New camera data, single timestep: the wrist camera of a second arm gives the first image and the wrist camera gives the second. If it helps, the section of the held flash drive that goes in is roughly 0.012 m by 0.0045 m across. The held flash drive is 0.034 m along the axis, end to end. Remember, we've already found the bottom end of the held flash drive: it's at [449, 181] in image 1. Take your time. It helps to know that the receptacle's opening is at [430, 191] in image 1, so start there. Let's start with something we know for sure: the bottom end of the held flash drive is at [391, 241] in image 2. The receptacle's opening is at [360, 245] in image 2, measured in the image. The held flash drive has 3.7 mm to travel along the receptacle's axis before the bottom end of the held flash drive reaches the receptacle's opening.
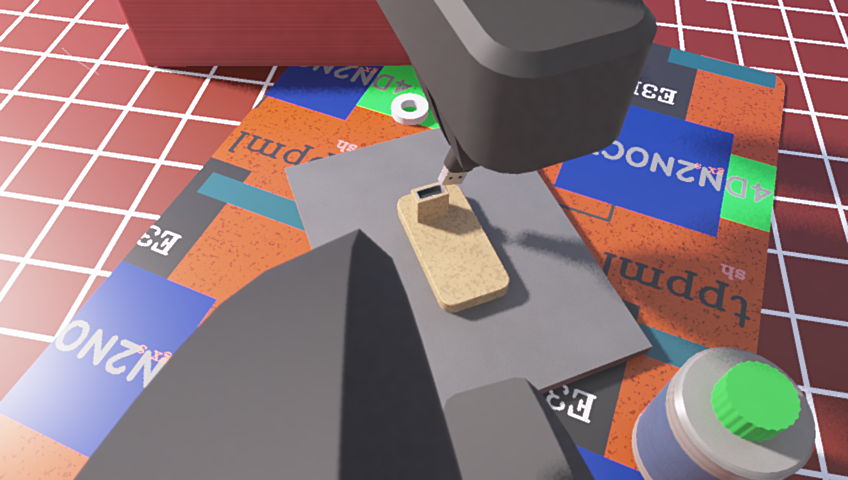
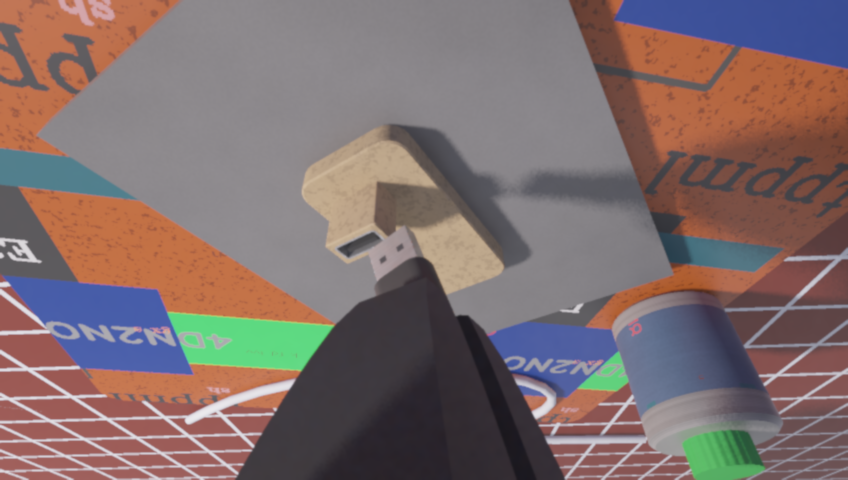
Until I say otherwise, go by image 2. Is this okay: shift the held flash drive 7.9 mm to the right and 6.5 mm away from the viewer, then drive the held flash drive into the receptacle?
Not yet. That move goes the wrong way. Tilt the held flash drive's tail end 16° to the left and 6° away from the viewer, pivoting on its leading end. Shift the held flash drive 7.9 mm to the left and 6.5 mm away from the viewer. Then slide it straight in.
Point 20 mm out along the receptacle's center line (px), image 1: [431, 164]
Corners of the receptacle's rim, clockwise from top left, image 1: [416, 191], [440, 184], [444, 192], [420, 199]
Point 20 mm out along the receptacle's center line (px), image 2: [354, 308]
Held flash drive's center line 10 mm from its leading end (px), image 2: [401, 270]
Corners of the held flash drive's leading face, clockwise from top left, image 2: [367, 251], [404, 224], [414, 232], [378, 258]
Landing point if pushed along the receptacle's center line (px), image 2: [391, 231]
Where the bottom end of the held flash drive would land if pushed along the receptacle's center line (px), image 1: [449, 186]
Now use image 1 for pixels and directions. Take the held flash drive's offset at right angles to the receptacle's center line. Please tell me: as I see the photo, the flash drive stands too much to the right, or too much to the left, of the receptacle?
Too much to the right
